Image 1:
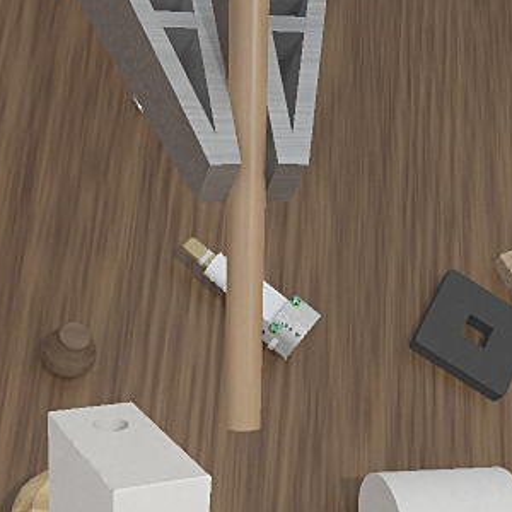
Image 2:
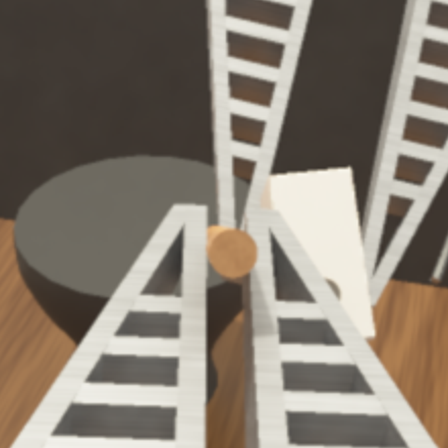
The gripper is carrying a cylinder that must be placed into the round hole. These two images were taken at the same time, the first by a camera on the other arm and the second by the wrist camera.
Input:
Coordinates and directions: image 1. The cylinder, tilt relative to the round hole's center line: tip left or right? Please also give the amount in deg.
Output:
Right, 3°
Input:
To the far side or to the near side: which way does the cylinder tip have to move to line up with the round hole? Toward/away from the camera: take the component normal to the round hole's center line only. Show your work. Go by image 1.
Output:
Tip at x=242, y=427, round hole at x=110, y=424
Gap along the axis ≈ 1.4 mm
Pushed straight in, it lands at x=241, y=436
Its miss has a component of 6.1 px to the near side
Scale that way ≈ 2.75 px/mm
Offset = 6.1 / 2.75 = 2.2 mm
So: Far side
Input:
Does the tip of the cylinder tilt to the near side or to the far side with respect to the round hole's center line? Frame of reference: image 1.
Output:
Near side
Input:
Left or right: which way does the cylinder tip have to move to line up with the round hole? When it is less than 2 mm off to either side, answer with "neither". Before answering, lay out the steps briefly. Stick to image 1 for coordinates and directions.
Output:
Tip at x=242, y=427, round hole at x=110, y=424
Gap along the axis ≈ 1.4 mm
Pushed straight in, it lands at x=241, y=436
Its miss has a component of 131.5 px right
Scale that way ≈ 7.06 px/mm
Offset = 131.5 / 7.06 = 18.6 mm
So: Left
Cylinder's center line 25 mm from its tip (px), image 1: x=245, y=241
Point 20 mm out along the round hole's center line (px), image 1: x=112, y=285
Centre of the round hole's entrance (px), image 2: x=324, y=294
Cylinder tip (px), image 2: x=216, y=241
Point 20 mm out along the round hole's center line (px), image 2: x=344, y=273
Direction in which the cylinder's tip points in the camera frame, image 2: [-0.07, 0.03, 1.00]
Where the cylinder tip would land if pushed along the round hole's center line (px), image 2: x=216, y=243
